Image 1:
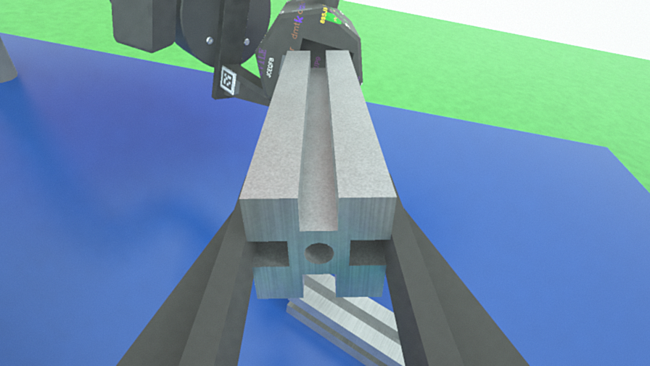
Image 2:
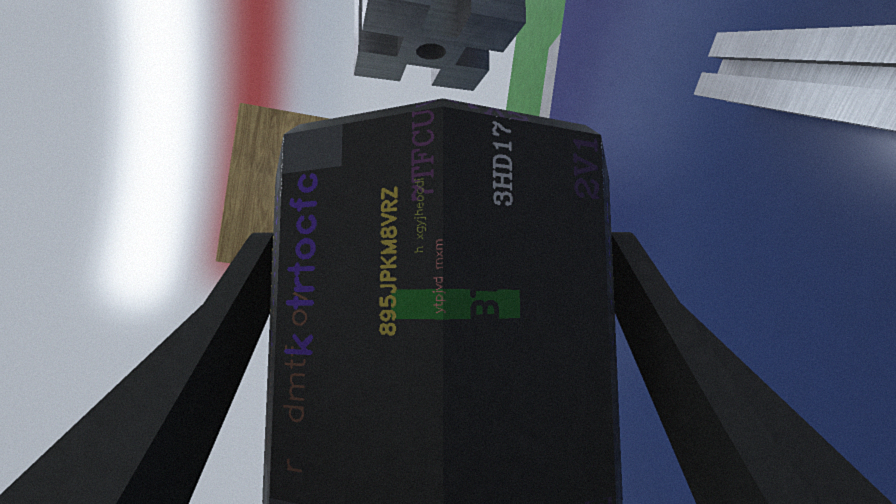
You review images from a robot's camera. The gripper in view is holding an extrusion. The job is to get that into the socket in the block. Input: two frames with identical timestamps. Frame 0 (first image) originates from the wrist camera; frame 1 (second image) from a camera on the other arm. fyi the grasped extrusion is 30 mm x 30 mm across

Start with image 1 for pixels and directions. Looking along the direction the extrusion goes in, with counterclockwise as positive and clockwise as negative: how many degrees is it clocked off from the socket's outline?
16°
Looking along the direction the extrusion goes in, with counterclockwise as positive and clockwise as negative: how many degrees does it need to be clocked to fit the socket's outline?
-16°
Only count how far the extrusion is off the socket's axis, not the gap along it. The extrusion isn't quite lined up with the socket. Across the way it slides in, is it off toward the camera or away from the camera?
toward
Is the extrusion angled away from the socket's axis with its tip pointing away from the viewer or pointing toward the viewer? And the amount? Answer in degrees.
0°
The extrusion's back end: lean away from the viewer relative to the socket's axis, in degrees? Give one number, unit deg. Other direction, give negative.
0
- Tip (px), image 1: (318, 81)
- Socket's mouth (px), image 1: (321, 71)
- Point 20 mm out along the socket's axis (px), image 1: (322, 82)
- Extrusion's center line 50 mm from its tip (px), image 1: (318, 120)
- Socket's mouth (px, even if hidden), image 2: (442, 176)
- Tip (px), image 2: (431, 51)
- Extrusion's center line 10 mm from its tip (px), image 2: (430, 7)
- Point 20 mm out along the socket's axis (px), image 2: (442, 87)
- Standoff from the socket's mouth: 27 mm
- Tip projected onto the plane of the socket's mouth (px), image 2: (430, 172)
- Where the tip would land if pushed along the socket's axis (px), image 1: (318, 66)
